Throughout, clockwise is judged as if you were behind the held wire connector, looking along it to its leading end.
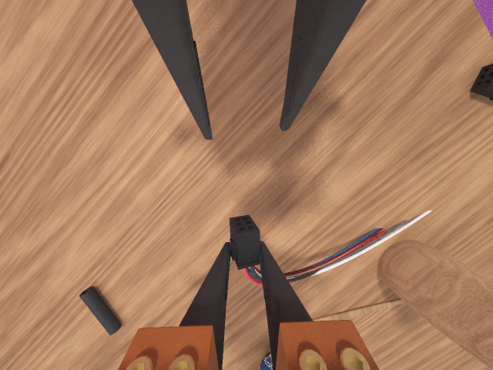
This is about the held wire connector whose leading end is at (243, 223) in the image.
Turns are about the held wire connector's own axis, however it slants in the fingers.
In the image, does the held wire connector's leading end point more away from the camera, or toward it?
toward
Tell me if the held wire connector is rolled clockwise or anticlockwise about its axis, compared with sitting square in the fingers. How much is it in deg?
clockwise, 16°
